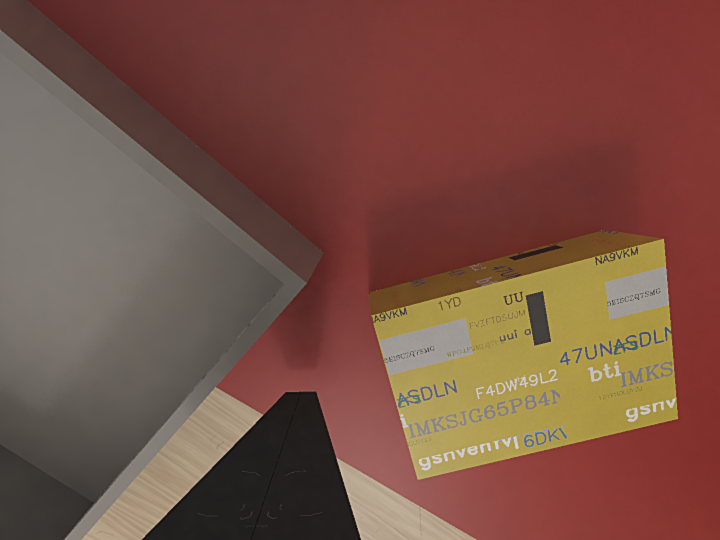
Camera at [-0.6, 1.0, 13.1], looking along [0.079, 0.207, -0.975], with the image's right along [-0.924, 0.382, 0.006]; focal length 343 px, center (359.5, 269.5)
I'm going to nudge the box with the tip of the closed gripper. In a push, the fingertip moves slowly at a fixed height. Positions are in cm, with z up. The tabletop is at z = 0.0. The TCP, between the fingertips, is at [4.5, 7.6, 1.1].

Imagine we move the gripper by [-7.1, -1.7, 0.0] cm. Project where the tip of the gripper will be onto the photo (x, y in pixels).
[458, 297]

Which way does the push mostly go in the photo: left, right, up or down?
right

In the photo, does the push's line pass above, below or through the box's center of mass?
Above it

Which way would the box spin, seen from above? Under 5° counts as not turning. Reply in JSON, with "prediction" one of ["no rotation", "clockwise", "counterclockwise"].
{"prediction": "clockwise"}

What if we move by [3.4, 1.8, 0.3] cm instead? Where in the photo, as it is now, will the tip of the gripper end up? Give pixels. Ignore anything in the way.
[243, 472]
